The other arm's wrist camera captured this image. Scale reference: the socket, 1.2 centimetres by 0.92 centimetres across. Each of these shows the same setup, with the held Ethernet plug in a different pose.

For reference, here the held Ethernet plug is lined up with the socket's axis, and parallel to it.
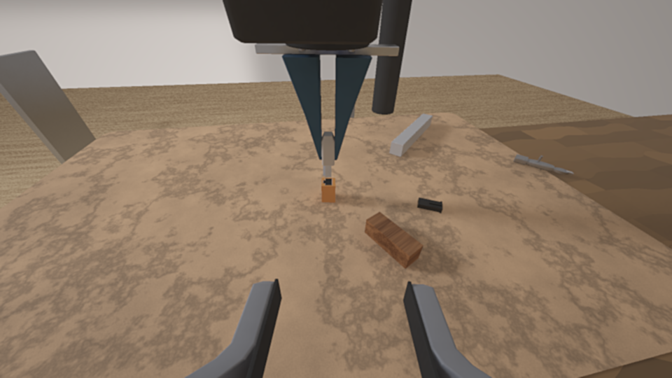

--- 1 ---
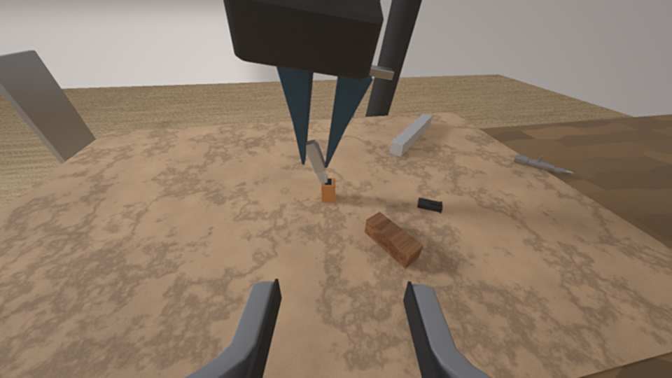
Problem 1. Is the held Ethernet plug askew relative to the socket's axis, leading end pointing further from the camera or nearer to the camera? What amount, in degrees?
2° nearer

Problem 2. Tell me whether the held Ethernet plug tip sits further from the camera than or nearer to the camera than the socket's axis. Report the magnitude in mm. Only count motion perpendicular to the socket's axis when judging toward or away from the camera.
1 mm further
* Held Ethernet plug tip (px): (324, 180)
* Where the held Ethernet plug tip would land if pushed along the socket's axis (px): (324, 181)
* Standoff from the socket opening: 2 mm
